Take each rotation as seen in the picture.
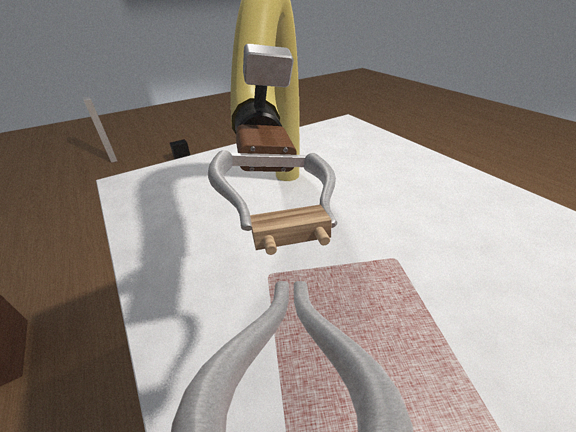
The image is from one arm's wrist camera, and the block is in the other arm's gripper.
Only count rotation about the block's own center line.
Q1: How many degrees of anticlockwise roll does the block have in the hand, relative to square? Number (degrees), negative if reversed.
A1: +8
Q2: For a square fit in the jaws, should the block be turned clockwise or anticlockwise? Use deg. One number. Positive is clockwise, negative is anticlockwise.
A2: +8
